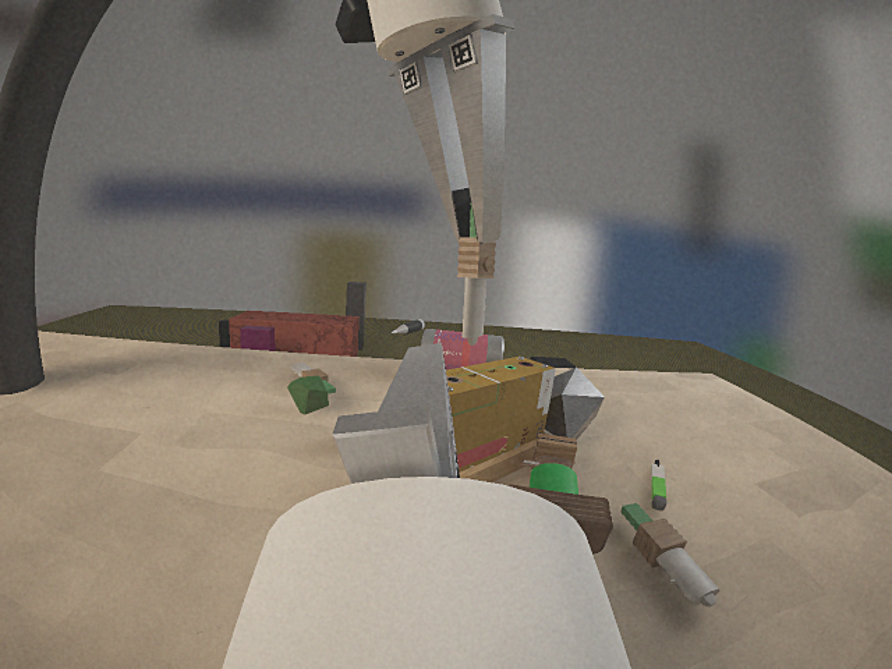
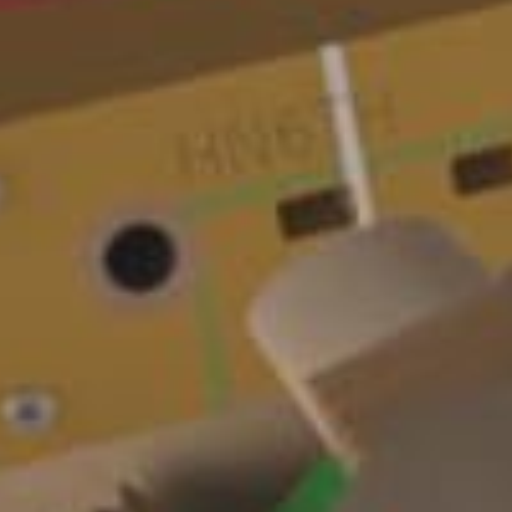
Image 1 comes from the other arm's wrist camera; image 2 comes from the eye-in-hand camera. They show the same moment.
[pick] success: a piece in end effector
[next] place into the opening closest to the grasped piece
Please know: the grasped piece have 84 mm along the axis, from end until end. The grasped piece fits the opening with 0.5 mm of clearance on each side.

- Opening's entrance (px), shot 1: (474, 375)
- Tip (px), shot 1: (472, 344)
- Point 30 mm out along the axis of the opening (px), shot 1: (479, 326)
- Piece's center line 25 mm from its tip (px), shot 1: (474, 302)
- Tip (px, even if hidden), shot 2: (335, 264)
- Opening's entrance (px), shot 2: (317, 212)
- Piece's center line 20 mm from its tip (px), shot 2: (391, 328)
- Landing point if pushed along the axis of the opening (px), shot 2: (287, 201)
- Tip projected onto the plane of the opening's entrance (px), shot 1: (469, 375)
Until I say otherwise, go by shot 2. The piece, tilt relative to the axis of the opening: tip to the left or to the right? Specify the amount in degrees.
0.5° right
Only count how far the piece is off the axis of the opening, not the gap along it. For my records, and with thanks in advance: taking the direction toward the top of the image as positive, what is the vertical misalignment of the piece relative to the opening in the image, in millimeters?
+1.4 mm
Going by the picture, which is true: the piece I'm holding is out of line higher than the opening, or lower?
higher
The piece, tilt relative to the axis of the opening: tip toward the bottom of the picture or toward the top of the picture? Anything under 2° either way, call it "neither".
Down
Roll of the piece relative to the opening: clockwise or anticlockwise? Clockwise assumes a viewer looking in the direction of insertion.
Anticlockwise
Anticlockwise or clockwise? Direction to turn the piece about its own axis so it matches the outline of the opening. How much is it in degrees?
12.5° clockwise
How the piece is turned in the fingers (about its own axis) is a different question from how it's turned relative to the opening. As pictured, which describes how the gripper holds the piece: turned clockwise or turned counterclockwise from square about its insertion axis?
It's held turned counterclockwise from square.
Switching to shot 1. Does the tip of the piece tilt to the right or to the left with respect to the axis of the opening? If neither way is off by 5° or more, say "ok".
ok
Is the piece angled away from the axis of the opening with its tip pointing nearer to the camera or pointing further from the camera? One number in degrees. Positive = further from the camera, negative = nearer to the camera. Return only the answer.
-2.3
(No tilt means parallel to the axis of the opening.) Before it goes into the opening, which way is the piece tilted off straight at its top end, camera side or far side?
Far side
